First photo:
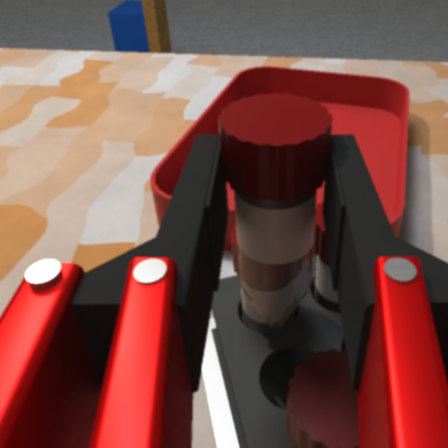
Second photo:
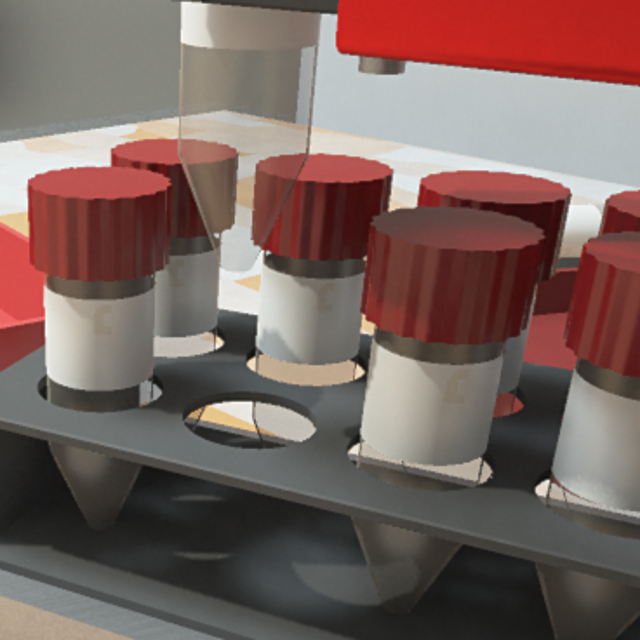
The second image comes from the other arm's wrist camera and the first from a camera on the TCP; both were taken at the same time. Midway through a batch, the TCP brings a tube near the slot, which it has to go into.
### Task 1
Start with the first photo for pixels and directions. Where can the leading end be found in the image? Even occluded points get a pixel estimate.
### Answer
[275, 320]
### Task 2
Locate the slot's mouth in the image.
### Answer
[294, 376]
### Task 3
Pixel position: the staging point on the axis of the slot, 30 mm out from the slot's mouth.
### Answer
[296, 317]
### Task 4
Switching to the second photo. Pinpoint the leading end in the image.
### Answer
[236, 267]
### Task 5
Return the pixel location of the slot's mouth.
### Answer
[249, 418]
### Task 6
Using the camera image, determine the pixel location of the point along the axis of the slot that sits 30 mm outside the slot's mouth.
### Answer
[261, 251]
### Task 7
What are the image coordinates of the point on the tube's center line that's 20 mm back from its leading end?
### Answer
[243, 138]
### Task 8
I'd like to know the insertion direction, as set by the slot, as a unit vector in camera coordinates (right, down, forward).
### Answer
[-0.01, 0.88, 0.47]
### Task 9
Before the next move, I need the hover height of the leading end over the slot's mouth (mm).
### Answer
28.7
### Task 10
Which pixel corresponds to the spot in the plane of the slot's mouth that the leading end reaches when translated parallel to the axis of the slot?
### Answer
[226, 429]
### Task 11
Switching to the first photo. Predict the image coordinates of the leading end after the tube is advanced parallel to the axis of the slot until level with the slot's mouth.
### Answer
[275, 376]
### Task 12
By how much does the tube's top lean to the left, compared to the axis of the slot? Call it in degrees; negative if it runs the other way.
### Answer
0
